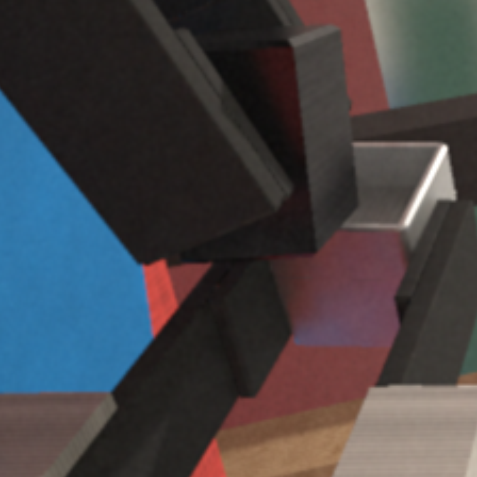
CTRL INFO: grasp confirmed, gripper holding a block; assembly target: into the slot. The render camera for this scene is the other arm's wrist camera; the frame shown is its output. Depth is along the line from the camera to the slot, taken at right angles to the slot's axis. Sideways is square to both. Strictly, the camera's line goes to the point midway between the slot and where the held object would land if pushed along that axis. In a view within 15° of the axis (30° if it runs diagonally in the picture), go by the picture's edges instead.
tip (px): (277, 237)
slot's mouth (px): (357, 181)
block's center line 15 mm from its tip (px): (264, 132)
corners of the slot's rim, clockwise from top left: (322, 145), (439, 146), (398, 224), (264, 222)
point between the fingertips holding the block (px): (262, 178)
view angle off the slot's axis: 57°
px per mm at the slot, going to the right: 6.8
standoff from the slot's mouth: 2.8 mm
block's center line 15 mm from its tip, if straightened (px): (249, 147)
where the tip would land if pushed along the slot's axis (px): (282, 253)
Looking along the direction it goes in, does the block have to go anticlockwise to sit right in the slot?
No
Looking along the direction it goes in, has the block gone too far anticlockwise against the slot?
Yes
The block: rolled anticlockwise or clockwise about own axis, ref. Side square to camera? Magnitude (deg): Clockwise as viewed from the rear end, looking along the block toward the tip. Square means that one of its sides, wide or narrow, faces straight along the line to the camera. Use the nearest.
24° clockwise
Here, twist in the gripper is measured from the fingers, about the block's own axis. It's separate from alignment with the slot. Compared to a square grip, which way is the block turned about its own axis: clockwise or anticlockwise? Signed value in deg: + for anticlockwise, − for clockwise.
-1
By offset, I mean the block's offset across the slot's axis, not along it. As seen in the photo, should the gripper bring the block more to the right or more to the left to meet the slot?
It should bring it more to the right.
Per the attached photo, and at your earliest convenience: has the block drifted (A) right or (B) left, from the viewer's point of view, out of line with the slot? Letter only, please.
B
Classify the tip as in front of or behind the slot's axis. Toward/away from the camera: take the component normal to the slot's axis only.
in front
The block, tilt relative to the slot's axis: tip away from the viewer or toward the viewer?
toward
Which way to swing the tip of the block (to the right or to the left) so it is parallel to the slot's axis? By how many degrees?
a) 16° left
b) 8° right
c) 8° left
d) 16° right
b
